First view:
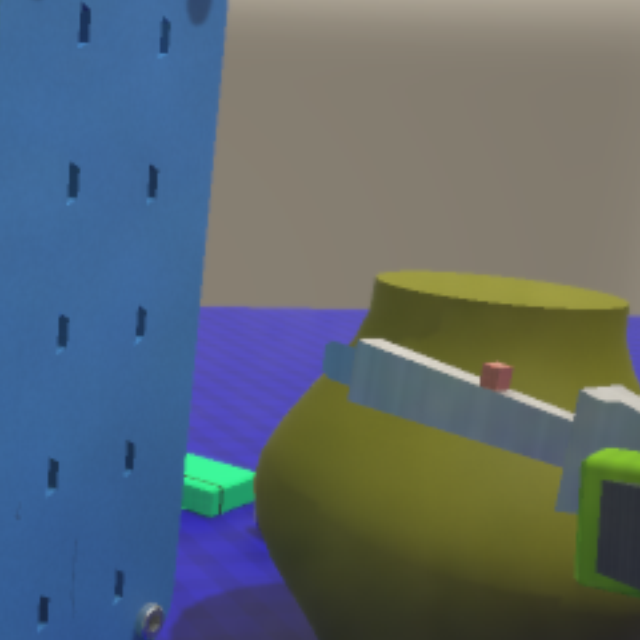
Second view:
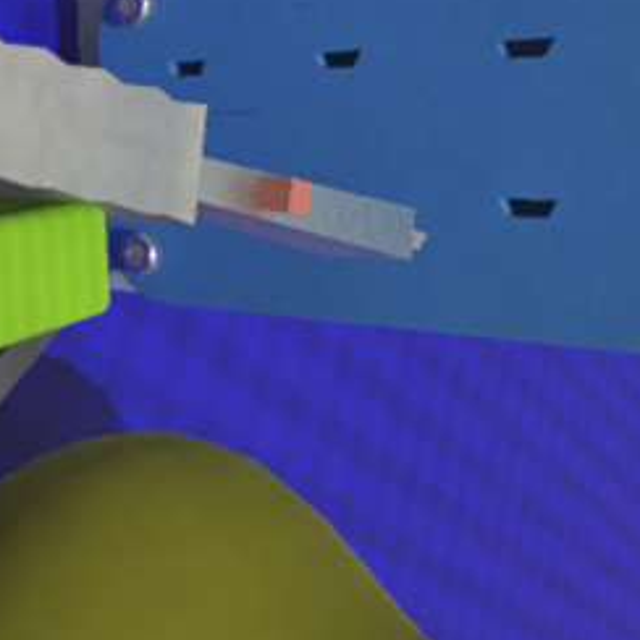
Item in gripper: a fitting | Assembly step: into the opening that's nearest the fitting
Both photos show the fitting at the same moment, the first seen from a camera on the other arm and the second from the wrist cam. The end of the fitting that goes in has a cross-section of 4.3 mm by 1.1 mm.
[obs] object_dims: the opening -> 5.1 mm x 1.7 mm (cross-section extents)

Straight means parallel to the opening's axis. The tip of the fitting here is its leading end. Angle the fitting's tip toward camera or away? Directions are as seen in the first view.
toward

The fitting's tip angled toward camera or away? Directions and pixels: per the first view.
away

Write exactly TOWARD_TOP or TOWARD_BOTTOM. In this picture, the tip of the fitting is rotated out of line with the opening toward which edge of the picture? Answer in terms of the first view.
TOWARD_TOP

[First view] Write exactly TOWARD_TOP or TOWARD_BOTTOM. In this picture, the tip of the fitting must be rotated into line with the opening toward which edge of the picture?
TOWARD_BOTTOM

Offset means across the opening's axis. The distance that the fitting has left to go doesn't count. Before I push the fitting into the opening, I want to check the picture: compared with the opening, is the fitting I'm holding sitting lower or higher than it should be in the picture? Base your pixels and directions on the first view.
higher
